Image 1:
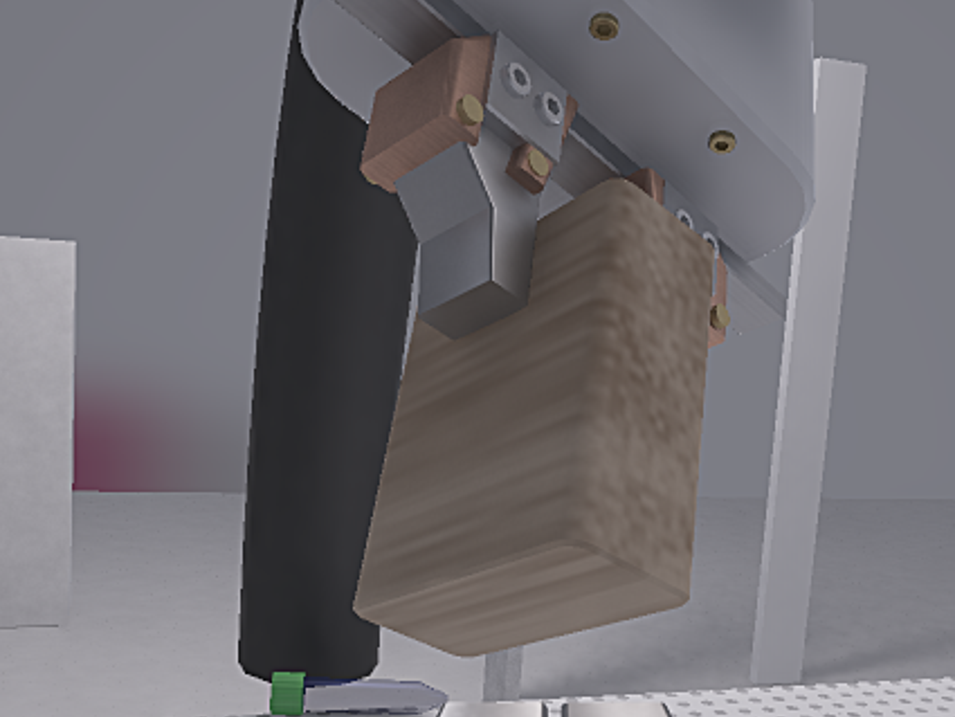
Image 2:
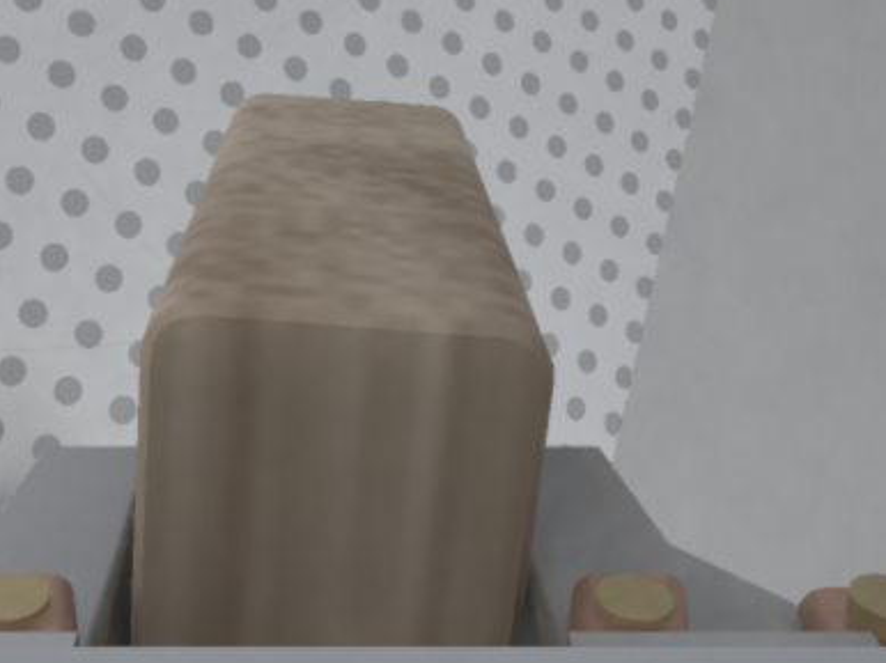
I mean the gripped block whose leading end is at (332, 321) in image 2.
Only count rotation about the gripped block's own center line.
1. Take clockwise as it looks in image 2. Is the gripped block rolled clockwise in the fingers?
Yes
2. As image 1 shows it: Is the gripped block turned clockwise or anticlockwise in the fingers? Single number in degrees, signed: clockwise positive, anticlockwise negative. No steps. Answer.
-4
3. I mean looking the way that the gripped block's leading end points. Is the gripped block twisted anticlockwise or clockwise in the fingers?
Clockwise
